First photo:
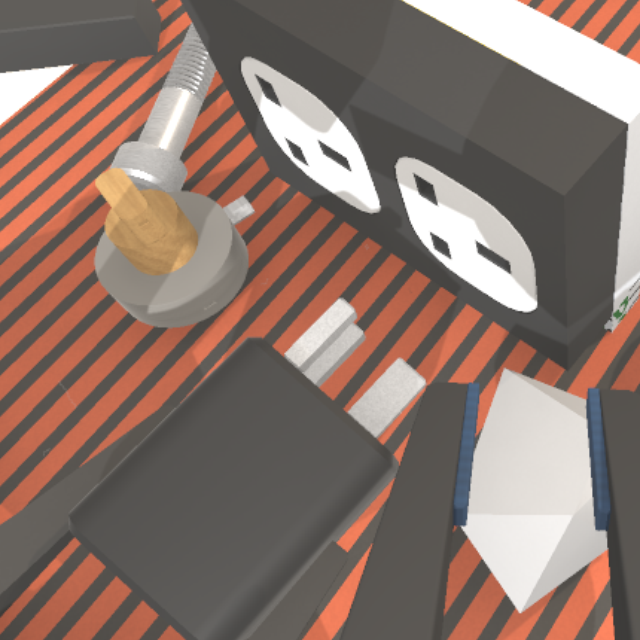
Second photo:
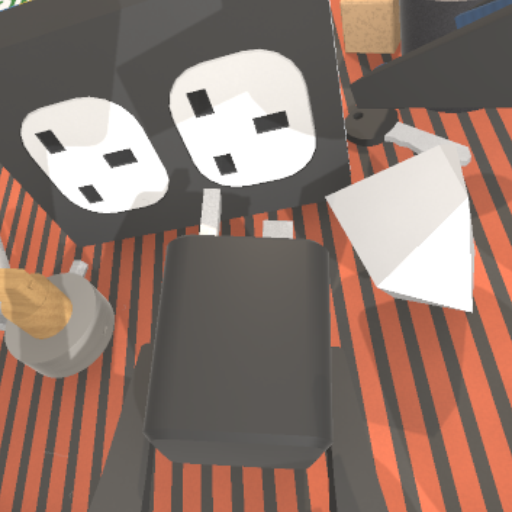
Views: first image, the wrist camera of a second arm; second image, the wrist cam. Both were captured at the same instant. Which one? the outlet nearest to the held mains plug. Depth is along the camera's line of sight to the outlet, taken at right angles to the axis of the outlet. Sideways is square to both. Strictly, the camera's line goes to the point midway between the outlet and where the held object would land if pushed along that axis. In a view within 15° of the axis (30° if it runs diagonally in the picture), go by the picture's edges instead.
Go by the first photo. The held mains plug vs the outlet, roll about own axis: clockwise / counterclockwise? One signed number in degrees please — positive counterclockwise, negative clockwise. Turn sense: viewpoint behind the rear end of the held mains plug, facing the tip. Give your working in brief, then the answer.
Across its tip, its midline runs from (348, 312) to (427, 382)
Matched to the outlet, that would run from (351, 317) to (426, 378)
So it's rolled about 16° clockwise
So: -16
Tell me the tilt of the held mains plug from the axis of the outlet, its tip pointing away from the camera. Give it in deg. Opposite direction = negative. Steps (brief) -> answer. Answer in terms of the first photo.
If it were straight, the held mains plug would be seen about 78° from end-on
It's seen about 84° from end-on
Its rear end leans 84 - 78 = 6° away from the camera, so its tip points toward the camera
So: -6
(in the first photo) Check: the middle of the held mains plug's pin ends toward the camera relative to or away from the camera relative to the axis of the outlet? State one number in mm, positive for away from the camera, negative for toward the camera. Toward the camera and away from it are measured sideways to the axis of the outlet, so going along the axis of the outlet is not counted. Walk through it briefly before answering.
The first photo: tip at (387, 347), outlet at (466, 240)
The second photo: tip at (250, 222), outlet at (245, 128)
Let g be the gap along the axis, d the offset away from the first photo's camera, and s the offset to the right in the first photo
s ≈ 3.2 mm
In the first photo it looks 28.5 mm out along the axis: 0.93 g + 0.36 d = 28.5
In the second photo it looks 23.6 mm out along the axis: 0.63 g + 0.77 d + 0.13 s = 23.6
Solving: g = 27.8 mm, d = 7.4 mm
So: +7.4
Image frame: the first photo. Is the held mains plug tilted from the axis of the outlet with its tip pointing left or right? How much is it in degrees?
right, 1°
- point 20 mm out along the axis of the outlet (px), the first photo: (406, 305)
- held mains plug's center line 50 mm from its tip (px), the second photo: (240, 401)
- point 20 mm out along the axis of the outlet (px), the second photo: (244, 180)
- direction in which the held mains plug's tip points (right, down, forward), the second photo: [0.05, -0.92, 0.38]
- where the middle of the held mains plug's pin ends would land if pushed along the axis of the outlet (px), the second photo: (251, 151)
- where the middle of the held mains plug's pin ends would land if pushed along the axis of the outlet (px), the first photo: (469, 259)
